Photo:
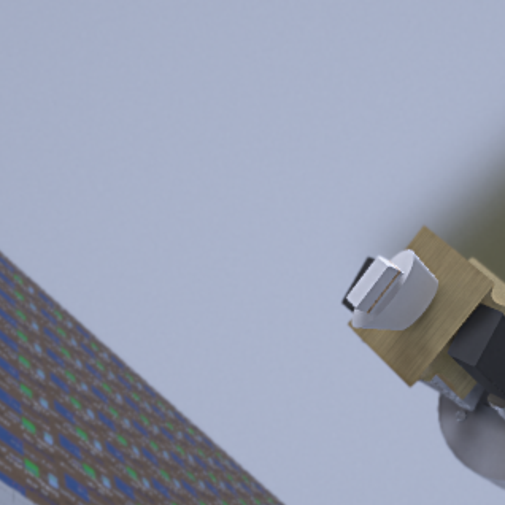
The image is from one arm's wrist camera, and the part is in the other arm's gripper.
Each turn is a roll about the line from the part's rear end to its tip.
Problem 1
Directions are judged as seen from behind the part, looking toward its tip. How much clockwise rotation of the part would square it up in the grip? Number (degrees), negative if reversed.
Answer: +16
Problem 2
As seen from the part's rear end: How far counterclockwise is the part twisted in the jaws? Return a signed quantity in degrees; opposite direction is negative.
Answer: +16
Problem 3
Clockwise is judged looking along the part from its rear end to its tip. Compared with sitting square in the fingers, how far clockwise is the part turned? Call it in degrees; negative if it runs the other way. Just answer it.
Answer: -16
